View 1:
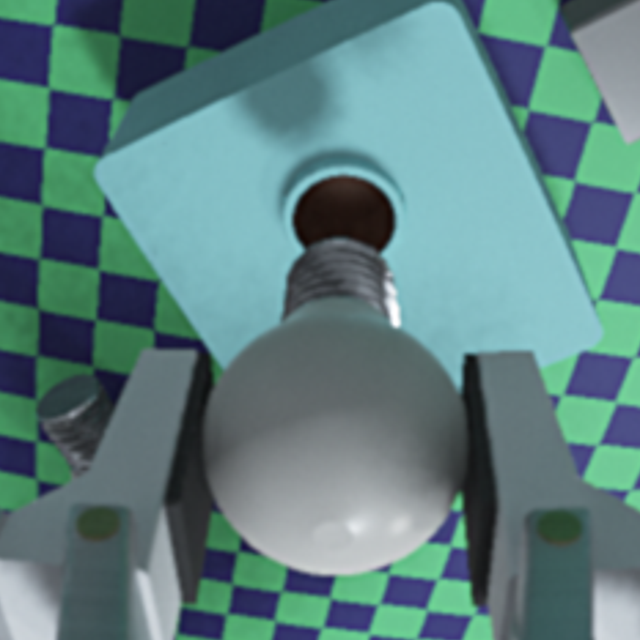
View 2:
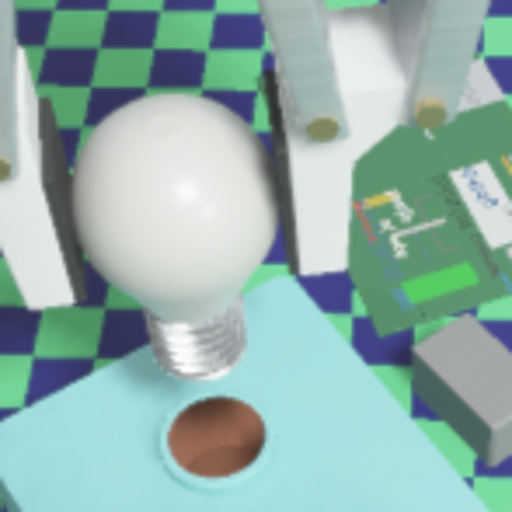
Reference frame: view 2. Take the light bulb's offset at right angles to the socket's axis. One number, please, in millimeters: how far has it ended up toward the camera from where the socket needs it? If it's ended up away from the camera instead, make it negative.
-2 mm
